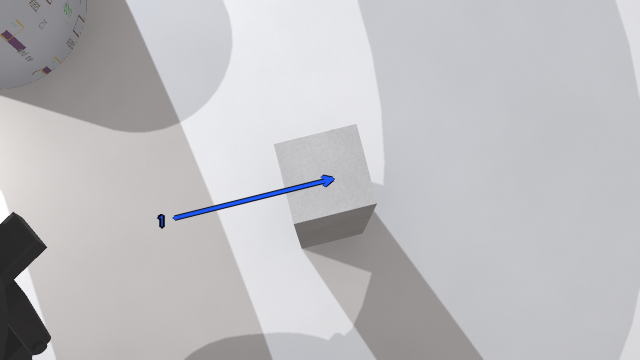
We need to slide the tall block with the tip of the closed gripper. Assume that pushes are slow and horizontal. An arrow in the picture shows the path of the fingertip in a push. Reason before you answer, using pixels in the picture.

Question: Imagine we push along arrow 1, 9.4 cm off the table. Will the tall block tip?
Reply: Center of mass: (325, 195)
Path: (175, 218) to (331, 179)
The push is 9.4 cm up, and the edge of the base is 1.3 cm past the center of mass.
Tipping takes table friction over about 0.1, and most tables have more.
Answer: Yes.
